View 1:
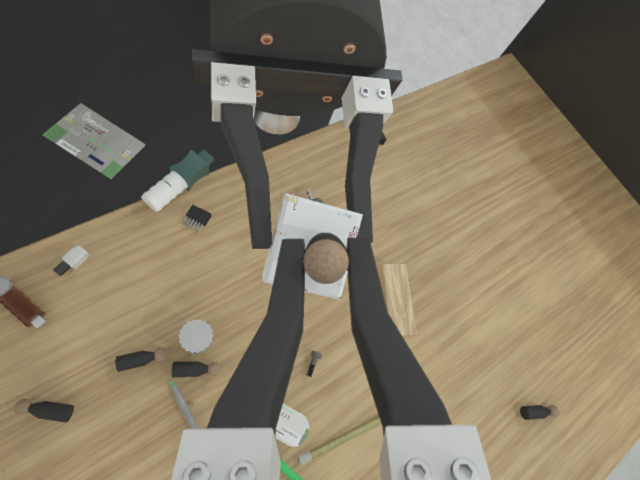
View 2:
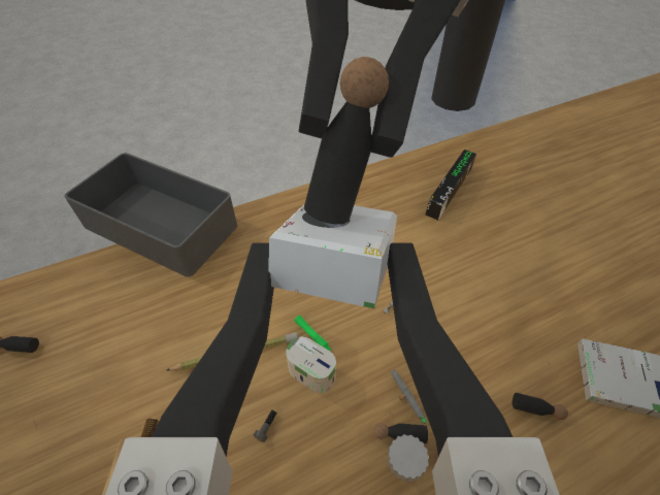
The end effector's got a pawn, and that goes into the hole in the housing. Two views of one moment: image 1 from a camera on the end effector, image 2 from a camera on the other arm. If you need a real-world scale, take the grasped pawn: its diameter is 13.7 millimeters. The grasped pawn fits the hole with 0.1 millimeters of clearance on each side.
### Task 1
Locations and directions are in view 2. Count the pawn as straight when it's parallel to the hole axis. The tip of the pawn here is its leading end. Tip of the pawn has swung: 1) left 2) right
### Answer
1

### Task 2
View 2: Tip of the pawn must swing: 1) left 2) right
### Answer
2
